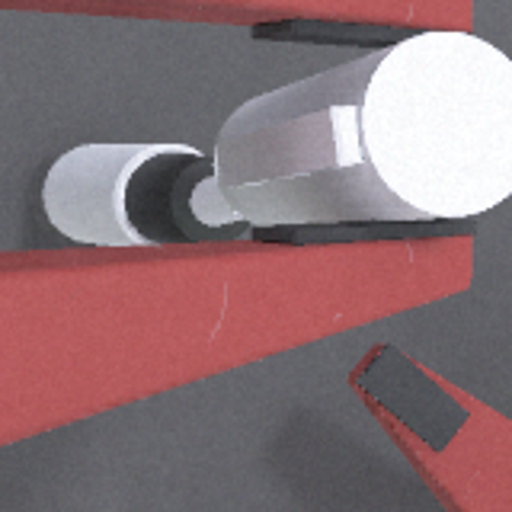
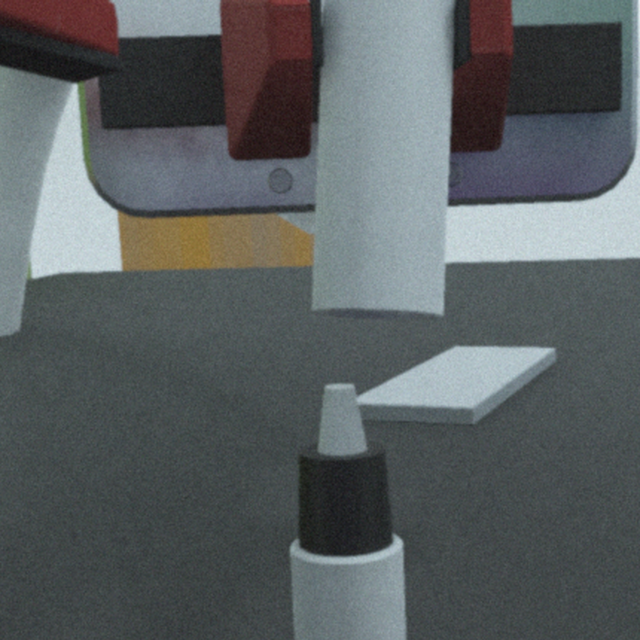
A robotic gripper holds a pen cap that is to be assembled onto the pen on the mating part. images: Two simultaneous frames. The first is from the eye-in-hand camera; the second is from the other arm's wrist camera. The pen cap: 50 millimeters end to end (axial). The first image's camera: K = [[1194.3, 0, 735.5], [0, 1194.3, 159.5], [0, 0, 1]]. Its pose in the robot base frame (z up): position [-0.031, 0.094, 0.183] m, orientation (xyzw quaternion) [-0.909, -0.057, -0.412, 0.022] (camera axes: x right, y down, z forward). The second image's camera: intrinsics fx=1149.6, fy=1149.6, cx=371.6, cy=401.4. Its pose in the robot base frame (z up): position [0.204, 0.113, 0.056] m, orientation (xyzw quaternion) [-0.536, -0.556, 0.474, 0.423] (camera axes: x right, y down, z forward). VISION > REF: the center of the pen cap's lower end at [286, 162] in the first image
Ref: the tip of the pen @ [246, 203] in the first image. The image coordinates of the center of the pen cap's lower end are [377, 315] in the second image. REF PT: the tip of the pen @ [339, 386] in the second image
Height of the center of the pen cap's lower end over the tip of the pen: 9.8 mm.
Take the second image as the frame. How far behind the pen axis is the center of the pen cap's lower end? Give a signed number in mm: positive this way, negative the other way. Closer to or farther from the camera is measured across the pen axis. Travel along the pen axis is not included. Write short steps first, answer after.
The second image: leading end at [377, 315], pen at [339, 386]
The first image: leading end at [286, 162], pen at [246, 203]
Let g be the gap along the axis, d the offset away from the second image's camera, and s the offset to the right in the second image
s ≈ 5.6 mm
In the second image it looks 9.5 mm out along the axis: 0.98 g + 0.18 d = 9.5
In the first image it looks 4.3 mm out along the axis: 0.45 g - 0.89 d - 0.05 s = 4.3
Solving: g = 9.7 mm, d = -0.2 mm
=> -0.2
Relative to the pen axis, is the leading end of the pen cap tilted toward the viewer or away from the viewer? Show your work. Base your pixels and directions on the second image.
If it were straight, the pen cap would be seen about 83° from end-on
It's seen about 94° from end-on
Its rear end leans 94 - 83 = 11° away from the viewer, so its leading end points toward the viewer
=> Toward
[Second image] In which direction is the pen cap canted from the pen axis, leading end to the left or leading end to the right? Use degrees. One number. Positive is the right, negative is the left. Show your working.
Leading end at [377, 315]
30 mm back along its center line: [385, 97]
If it were straight, that would be at [369, 91]
The difference has a component of 17.1 px to the right
At about 7.38 px/mm, that's 17.1 / 7.38 = 2.3 mm
Its rear end leans asin(2.3 / 30) = 4° that way, so its leading end points to the left
=> -4
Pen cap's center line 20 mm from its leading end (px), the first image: [342, 149]
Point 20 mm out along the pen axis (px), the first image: [324, 208]
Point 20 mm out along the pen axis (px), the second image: [333, 242]
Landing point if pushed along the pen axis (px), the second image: [379, 385]
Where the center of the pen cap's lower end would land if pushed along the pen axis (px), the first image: [249, 161]
